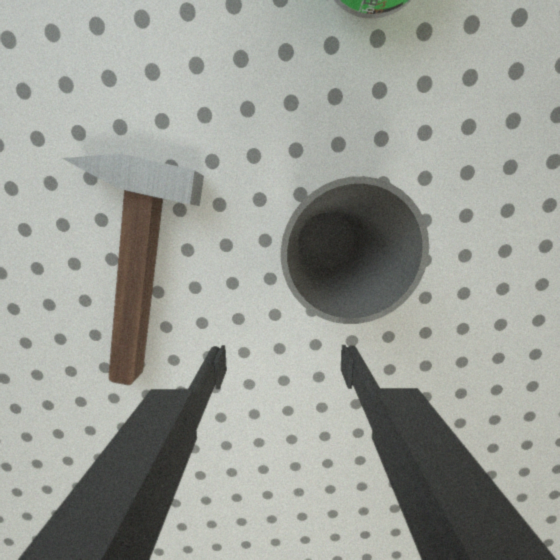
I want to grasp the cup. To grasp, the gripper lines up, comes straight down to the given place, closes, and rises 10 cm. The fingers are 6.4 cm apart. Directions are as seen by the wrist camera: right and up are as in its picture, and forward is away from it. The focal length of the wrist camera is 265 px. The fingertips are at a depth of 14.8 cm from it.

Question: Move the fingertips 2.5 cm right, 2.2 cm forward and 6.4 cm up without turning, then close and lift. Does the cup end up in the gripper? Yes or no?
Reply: Yes

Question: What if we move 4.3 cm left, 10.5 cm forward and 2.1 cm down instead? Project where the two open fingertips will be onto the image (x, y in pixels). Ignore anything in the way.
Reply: [203, 347] and [270, 346]

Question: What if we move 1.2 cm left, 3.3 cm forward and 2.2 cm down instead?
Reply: [218, 376] and [311, 375]

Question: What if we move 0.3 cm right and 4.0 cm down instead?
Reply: [232, 428] and [346, 428]

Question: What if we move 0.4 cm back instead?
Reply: [224, 360] and [342, 359]

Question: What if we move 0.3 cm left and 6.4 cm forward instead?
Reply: [239, 334] and [319, 333]

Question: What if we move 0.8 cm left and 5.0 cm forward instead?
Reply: [229, 338] and [314, 337]

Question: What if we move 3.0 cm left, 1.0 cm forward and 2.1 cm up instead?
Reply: [179, 318] and [286, 317]

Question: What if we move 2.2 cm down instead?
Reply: [226, 397] and [340, 397]
